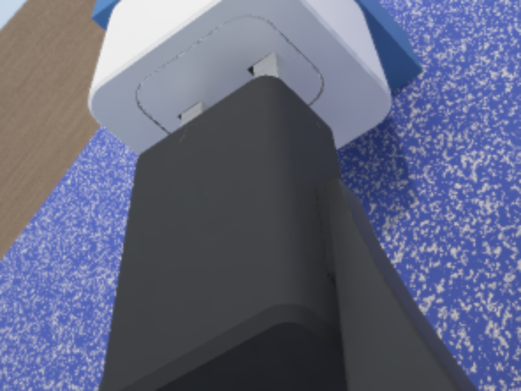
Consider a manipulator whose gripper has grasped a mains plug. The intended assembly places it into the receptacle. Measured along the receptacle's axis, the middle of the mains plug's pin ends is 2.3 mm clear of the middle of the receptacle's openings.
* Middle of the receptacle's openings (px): [229, 91]
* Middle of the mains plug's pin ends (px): [232, 86]
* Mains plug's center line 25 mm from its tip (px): [234, 177]
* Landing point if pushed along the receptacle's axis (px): [232, 79]
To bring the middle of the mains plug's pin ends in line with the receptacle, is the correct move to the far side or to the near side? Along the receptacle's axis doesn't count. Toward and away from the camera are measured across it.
Far side
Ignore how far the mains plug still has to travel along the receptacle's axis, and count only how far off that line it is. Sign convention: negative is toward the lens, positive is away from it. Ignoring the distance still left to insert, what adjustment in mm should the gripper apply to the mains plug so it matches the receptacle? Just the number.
4
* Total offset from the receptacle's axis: 4 mm
